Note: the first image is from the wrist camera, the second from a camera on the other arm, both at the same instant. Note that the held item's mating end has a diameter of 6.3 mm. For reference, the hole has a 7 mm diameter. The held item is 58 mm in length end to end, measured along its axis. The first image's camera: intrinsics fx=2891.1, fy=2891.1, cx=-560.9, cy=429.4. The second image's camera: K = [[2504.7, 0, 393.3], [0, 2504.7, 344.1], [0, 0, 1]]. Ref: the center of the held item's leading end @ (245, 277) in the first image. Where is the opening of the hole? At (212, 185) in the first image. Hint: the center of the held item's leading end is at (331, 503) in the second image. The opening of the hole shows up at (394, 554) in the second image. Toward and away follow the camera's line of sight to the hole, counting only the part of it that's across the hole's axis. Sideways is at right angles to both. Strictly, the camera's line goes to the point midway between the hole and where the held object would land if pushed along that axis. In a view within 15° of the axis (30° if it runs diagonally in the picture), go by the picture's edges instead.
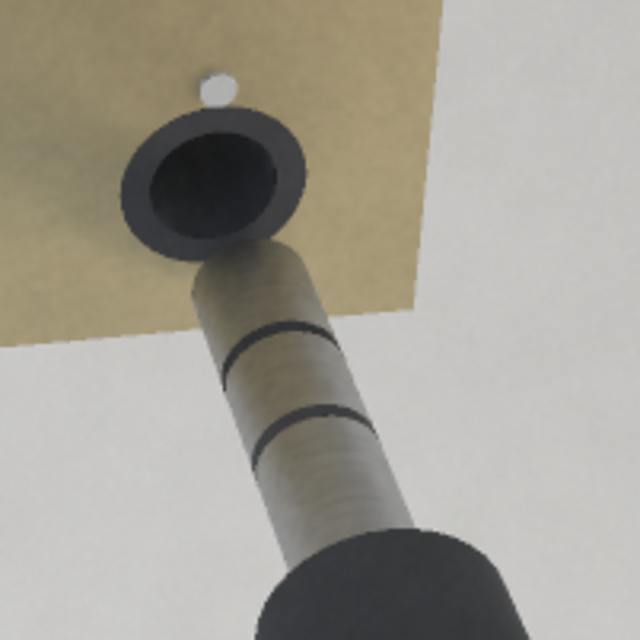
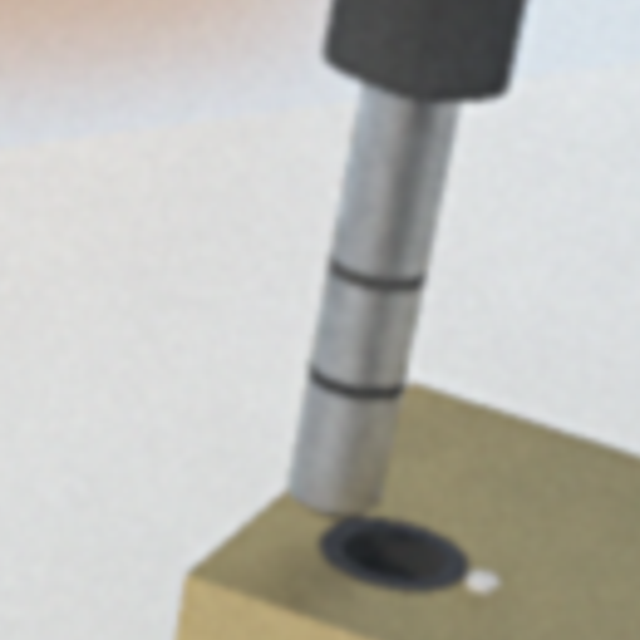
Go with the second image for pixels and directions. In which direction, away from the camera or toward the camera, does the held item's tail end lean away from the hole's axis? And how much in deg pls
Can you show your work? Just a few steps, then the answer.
Leading end at (331, 503)
30 mm back along its center line: (415, 70)
If it were straight, that would be at (411, 68)
The difference has a component of 0.3 px toward the camera
At about 4.57 px/mm, that's 0.3 / 4.57 = 0.1 mm
Its tail end leans asin(0.1 / 30) = 0° that way
Final answer: 0 degrees

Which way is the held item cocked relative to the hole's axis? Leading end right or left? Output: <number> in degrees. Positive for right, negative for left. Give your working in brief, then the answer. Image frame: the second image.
Leading end at (331, 503)
30 mm back along its center line: (415, 70)
If it were straight, that would be at (411, 68)
The difference has a component of 4.5 px right
At about 16.39 px/mm, that's 4.5 / 16.39 = 0.3 mm
Its tail end leans asin(0.3 / 30) = 1° that way, so its leading end points left
Final answer: -1

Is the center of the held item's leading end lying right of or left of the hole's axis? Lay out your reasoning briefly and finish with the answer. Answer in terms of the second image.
Leading end at (331, 503), hole at (394, 554)
Gap along the axis ≈ 2.8 mm
Pushed straight in, it lands at (325, 541)
Its miss has a component of 70.5 px left
Scale that way ≈ 15.15 px/mm
Offset = 70.5 / 15.15 = 4.7 mm
Final answer: left
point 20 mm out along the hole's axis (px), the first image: (294, 398)
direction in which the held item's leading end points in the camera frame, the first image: [0.01, -0.59, 0.81]
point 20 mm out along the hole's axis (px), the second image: (448, 275)
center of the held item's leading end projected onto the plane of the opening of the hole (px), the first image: (235, 249)
